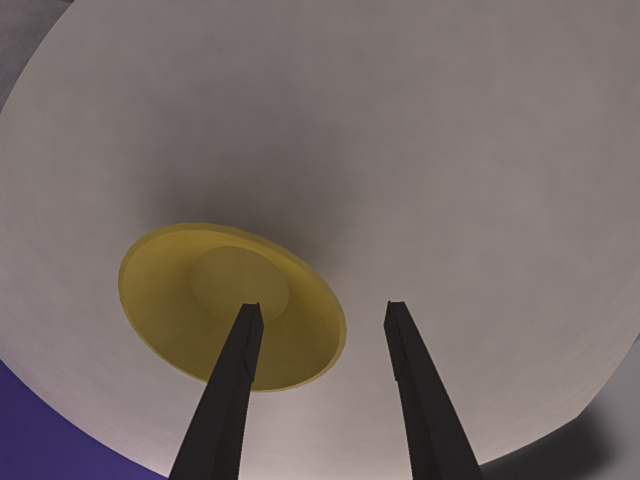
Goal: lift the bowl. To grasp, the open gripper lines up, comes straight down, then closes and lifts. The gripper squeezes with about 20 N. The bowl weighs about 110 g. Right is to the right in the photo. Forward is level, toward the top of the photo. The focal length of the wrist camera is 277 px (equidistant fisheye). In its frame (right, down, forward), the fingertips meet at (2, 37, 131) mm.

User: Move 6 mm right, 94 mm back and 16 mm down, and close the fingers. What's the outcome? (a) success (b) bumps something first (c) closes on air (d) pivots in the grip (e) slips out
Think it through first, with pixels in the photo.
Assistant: Open fingertips: (290, 383) and (370, 381)
Their height above the table: 26 mm
Way in: clear.
Between the pads: nothing. They close 9 mm to the side of it.
Answer: c
